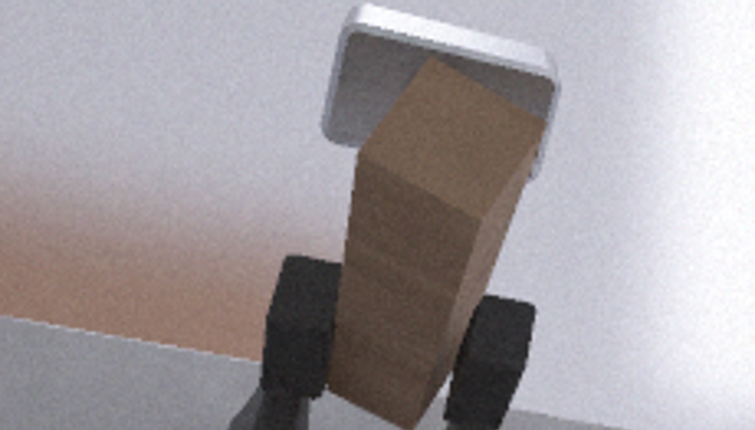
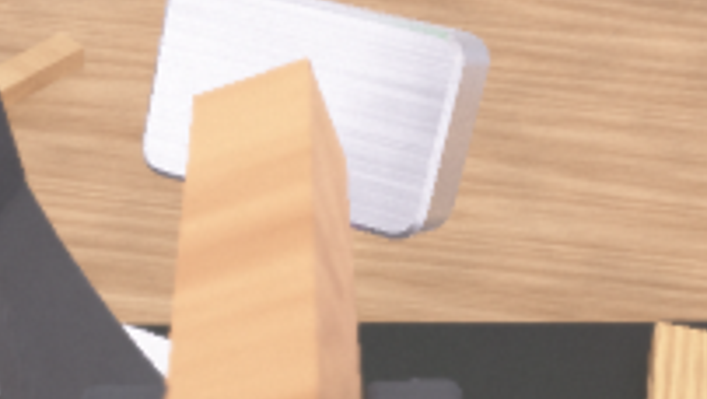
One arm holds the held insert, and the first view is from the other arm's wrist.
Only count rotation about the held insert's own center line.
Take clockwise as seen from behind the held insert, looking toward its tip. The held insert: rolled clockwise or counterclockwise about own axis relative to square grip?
Counterclockwise

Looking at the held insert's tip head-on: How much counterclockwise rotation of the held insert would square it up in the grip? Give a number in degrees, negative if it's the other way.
+19

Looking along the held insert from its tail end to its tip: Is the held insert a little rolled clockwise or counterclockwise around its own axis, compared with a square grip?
Counterclockwise
